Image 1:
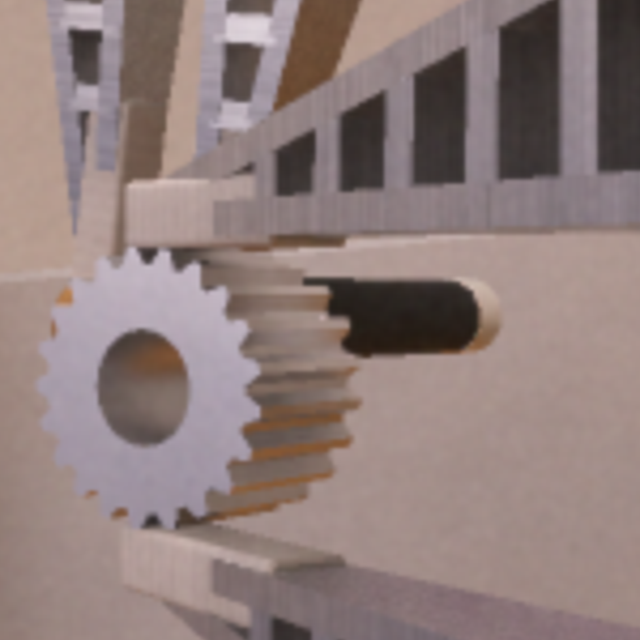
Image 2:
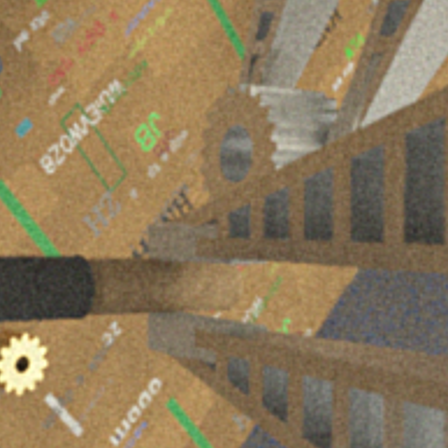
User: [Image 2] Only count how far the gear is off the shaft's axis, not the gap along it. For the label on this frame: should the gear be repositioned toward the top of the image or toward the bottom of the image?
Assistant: Bottom
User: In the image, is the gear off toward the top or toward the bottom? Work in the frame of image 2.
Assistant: Top
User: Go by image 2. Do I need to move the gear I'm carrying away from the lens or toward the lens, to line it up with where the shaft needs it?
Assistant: I need to move it toward the lens.
